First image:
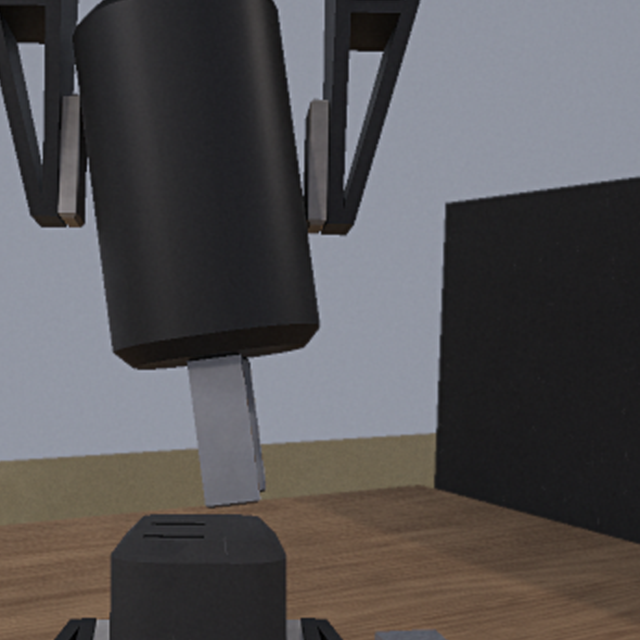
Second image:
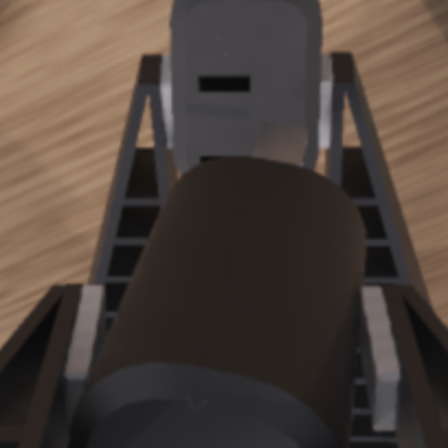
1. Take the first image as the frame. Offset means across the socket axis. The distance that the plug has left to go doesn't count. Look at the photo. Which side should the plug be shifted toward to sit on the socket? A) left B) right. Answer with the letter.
A

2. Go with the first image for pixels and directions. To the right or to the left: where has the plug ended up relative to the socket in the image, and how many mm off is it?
To the right, 7.8 mm

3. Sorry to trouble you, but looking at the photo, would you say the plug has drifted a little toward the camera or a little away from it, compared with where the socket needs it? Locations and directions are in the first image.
toward

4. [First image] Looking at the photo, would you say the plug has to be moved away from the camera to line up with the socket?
Yes

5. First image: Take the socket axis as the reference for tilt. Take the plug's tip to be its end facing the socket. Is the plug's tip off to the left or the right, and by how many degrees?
The right, 8°

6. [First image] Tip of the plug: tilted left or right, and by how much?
Right by 8°
